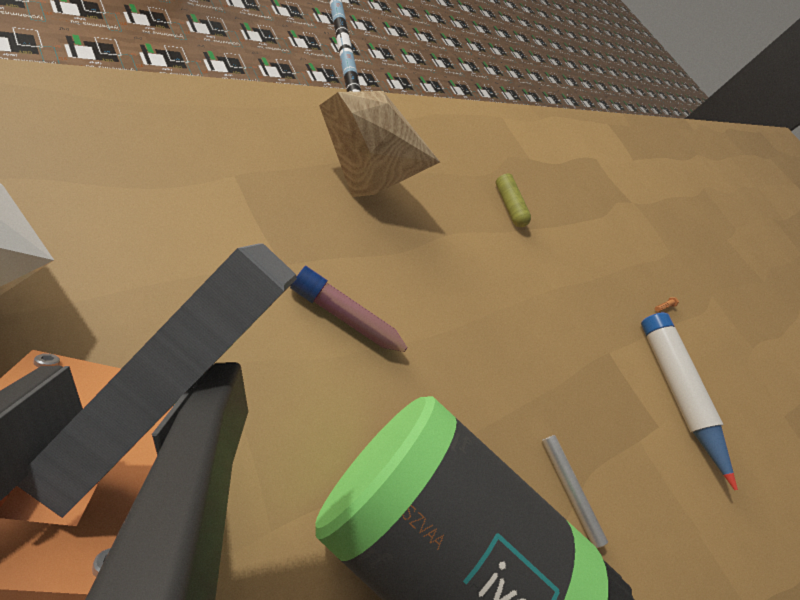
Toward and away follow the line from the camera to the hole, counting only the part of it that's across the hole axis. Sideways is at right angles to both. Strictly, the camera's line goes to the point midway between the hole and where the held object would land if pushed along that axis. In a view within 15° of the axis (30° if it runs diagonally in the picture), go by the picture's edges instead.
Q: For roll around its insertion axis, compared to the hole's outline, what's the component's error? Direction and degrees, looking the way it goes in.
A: Clockwise 13°
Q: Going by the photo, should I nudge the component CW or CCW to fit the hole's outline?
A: Nudge it 13° CCW.
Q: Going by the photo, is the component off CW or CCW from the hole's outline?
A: It's off 13° CW.
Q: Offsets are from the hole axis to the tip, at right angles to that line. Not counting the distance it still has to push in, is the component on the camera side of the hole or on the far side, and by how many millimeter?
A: On the camera side, 6 mm.
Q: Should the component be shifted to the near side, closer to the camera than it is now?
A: No
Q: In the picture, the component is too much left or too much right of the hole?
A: Too much right
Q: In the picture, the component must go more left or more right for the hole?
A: More left
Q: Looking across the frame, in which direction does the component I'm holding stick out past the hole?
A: To the right.
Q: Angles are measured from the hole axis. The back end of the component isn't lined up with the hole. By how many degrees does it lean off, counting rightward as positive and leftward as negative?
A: +24°
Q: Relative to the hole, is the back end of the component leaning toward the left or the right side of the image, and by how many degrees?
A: Toward the right side, 24 degrees
